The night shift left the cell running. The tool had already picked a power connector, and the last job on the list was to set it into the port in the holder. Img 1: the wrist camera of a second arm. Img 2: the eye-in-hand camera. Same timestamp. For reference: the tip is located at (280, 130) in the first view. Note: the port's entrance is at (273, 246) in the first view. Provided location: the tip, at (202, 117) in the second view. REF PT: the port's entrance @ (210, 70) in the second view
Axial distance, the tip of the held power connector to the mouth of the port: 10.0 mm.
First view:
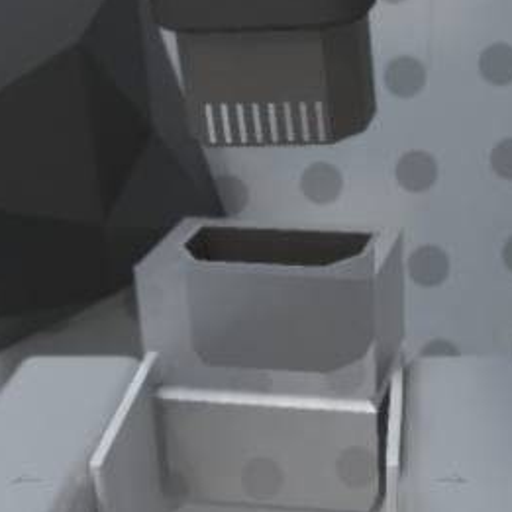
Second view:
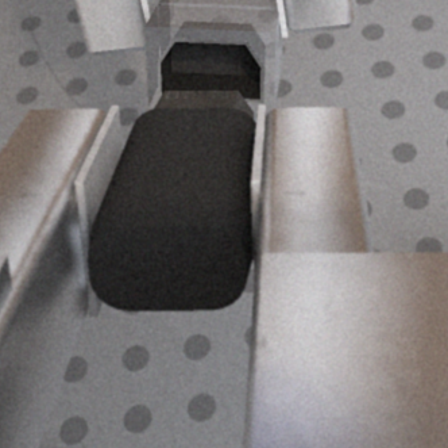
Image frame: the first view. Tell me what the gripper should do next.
Tilt the power connector's rear end 3° to the right, pivoting on its tip. Move the power connector 1.2 mm to the left and 4.1 mm toward the viewer. Then guide it straight in.
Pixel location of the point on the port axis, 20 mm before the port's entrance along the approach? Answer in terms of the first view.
(260, 30)
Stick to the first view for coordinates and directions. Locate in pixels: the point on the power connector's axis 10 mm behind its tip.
(267, 22)
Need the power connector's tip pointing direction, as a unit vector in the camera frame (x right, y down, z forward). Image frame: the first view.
[0.06, 0.87, 0.49]
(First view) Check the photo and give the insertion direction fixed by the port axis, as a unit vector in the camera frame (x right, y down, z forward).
[0.01, 0.89, 0.45]
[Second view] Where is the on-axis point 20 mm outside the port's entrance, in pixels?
(193, 120)
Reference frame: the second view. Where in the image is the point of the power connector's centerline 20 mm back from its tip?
(190, 170)
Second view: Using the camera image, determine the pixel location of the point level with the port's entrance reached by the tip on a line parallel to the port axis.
(210, 93)
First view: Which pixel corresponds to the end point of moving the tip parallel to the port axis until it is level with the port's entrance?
(286, 232)
